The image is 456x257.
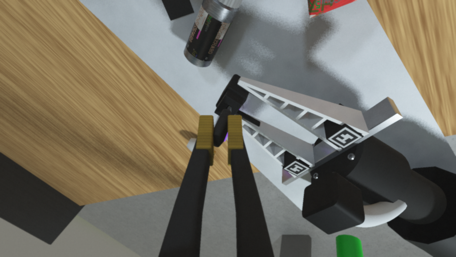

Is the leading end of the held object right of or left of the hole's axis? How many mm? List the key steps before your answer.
Tip at (229, 111), hole at (227, 109)
Gap along the axis ≈ 0.2 mm
Pushed straight in, it lands at (229, 110)
Its miss has a component of 2.6 px right
Scale that way ≈ 1.46 px/mm
Offset = 2.6 / 1.46 = 1.8 mm
So: Right, 1.8 mm
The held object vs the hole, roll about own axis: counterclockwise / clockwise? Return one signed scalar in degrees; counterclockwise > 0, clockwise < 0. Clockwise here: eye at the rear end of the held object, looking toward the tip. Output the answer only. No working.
27
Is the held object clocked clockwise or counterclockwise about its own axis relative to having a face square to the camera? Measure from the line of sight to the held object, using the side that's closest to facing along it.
Counterclockwise
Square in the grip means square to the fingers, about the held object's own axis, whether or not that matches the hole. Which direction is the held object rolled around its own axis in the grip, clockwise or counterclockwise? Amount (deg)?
Clockwise, 1°
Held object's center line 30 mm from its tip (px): (216, 140)
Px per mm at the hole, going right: 1.5
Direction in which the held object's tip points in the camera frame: [0.26, -0.64, 0.72]
